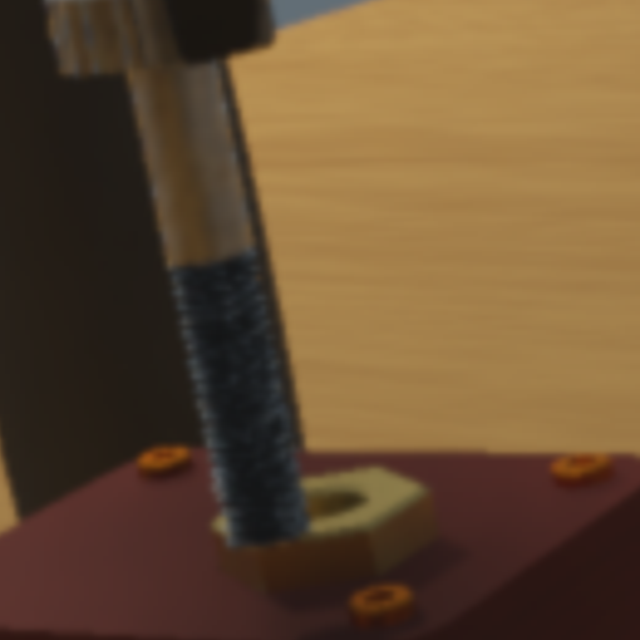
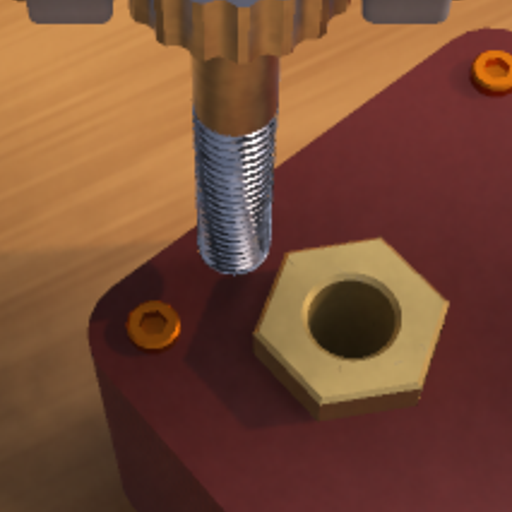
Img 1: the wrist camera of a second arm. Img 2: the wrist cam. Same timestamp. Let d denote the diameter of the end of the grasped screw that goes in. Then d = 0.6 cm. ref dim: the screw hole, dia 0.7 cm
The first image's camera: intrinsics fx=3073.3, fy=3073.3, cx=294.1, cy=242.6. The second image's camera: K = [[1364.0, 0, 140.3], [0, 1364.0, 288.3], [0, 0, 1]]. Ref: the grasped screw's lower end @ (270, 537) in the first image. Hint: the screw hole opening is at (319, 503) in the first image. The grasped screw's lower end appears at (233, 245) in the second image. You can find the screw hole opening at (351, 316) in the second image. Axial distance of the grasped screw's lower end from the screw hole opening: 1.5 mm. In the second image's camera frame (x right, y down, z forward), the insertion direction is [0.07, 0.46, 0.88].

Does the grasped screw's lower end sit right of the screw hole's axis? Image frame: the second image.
No
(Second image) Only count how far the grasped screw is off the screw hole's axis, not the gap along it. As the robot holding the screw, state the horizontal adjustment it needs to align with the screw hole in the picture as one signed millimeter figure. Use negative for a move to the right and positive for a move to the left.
-9.7 mm
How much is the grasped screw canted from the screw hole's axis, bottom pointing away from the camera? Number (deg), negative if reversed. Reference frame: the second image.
0
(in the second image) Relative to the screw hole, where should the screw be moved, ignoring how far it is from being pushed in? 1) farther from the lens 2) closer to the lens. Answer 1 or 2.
2
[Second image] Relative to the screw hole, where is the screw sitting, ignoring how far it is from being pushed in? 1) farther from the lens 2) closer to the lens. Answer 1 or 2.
1
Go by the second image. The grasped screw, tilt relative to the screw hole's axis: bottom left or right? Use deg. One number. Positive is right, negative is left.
-1
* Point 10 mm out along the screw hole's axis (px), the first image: (292, 368)
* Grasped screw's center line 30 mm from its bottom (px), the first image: (179, 104)
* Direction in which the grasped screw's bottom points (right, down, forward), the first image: [0.19, 0.96, 0.19]
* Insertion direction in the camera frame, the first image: [0.19, 0.96, 0.21]
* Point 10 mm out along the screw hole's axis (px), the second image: (361, 255)
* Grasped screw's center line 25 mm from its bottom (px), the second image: (235, 55)
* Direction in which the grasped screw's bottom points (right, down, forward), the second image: [0.05, 0.46, 0.88]
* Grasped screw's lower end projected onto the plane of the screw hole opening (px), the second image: (233, 254)
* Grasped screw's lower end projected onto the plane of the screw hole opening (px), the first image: (274, 557)
